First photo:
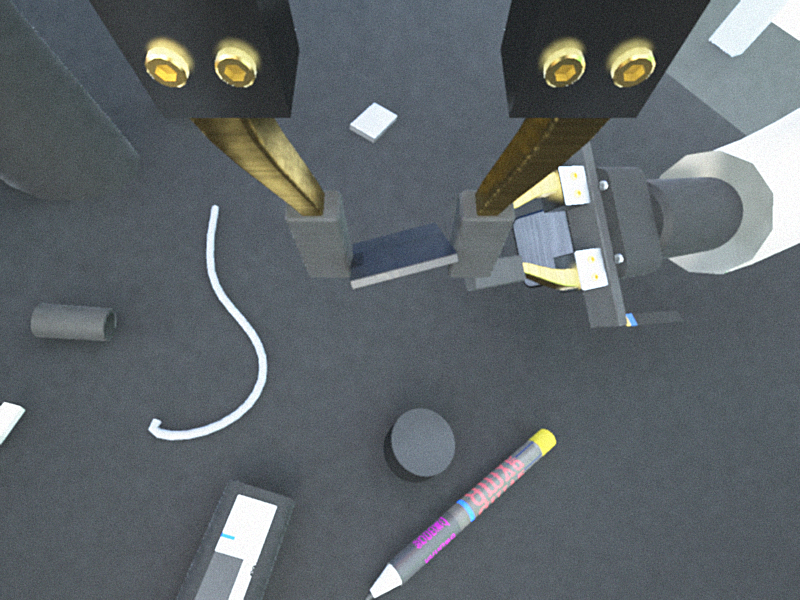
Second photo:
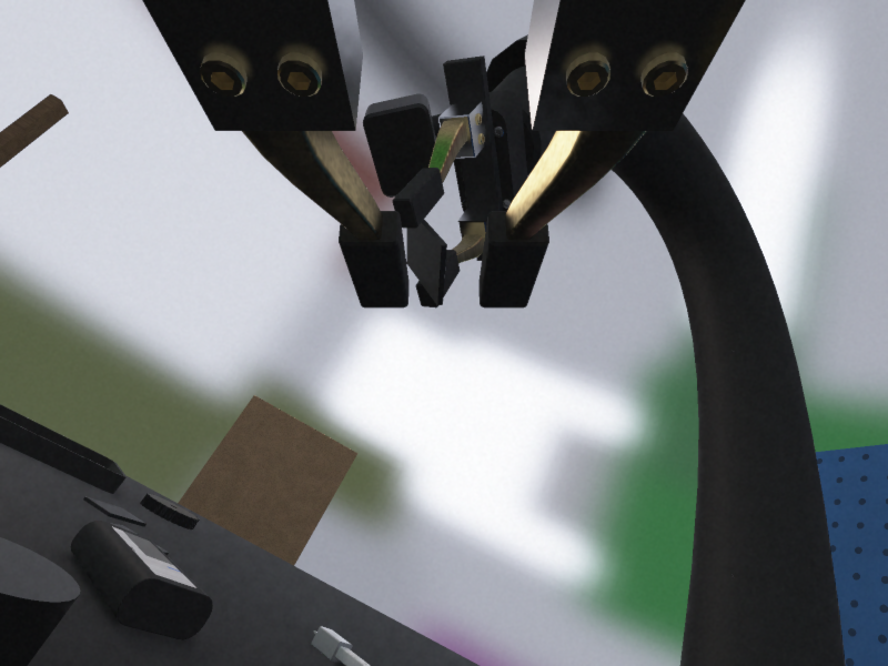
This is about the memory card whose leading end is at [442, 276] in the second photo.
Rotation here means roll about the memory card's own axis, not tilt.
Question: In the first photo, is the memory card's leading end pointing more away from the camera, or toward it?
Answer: away

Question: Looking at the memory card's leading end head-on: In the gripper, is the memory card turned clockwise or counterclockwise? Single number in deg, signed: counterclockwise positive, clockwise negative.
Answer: -14

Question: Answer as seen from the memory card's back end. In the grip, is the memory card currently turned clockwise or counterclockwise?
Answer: counterclockwise
